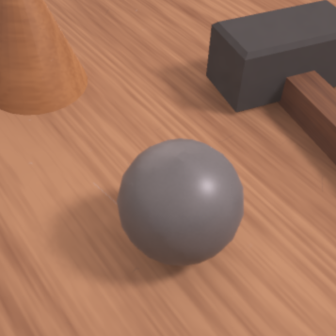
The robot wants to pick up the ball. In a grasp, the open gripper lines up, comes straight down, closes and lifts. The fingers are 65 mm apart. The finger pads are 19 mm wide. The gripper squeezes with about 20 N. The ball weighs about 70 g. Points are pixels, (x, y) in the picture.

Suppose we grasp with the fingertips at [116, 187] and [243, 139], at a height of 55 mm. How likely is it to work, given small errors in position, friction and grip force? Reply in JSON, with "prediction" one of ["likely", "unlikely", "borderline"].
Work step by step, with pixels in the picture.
Way in: clear.
The fingers overlap it by 6 mm from their tips.
They meet a corner or a slope.
That's too steep for friction to hold.
Answer: {"prediction": "unlikely"}
